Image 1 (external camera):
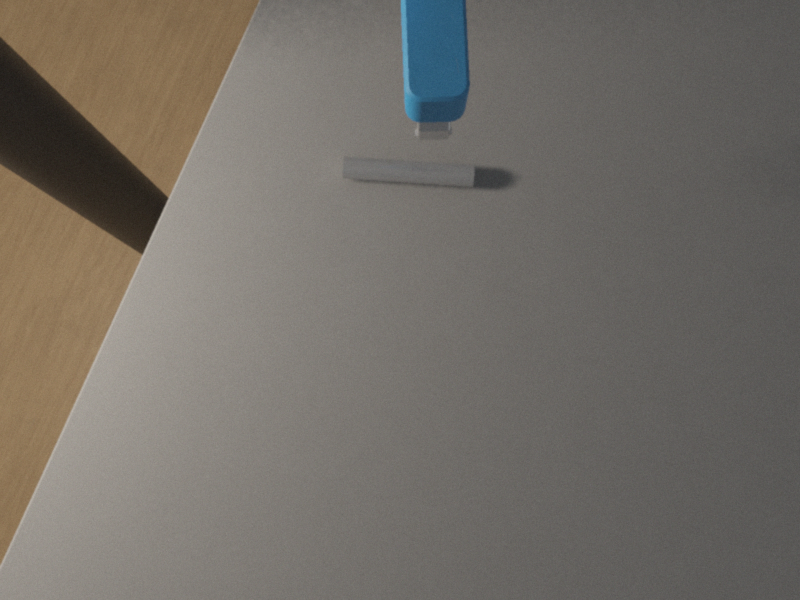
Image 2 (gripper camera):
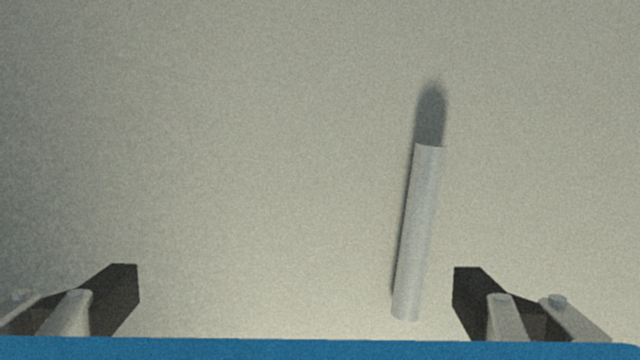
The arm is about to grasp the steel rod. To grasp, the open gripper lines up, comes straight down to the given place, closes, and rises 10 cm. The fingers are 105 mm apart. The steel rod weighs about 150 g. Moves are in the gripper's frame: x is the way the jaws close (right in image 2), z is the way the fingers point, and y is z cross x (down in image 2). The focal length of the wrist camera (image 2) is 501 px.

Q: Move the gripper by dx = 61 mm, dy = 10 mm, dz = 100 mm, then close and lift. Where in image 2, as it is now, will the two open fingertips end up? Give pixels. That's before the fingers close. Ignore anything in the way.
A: [321, 226] and [519, 228]

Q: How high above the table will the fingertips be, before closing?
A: 8 mm

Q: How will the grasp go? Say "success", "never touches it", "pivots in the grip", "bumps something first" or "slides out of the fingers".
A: success
